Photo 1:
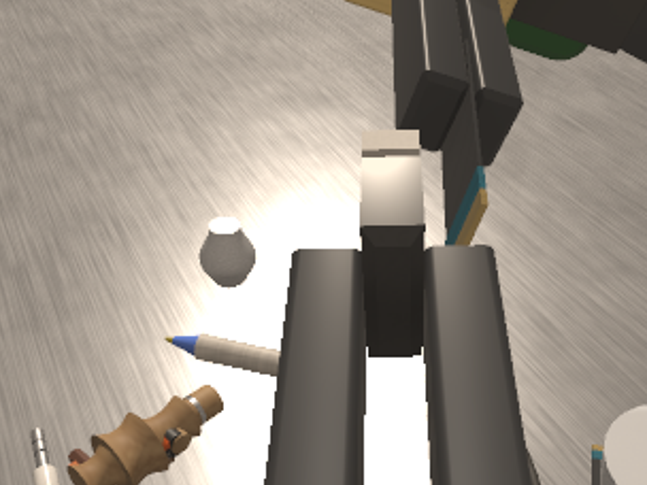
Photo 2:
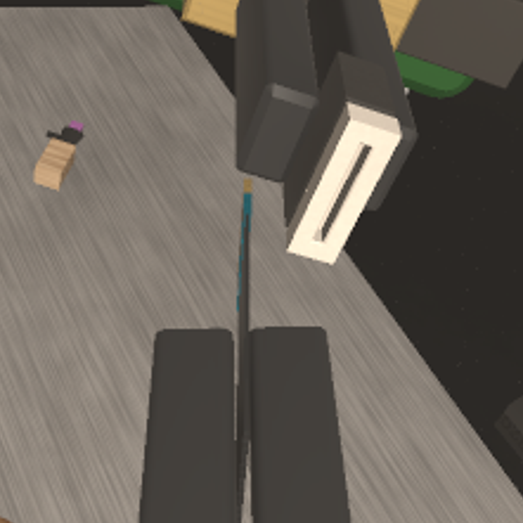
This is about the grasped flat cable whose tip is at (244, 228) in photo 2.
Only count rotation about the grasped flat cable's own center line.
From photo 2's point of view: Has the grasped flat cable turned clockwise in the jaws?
yes

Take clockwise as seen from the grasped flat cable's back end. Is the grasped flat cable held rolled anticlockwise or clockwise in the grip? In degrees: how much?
clockwise, 4°
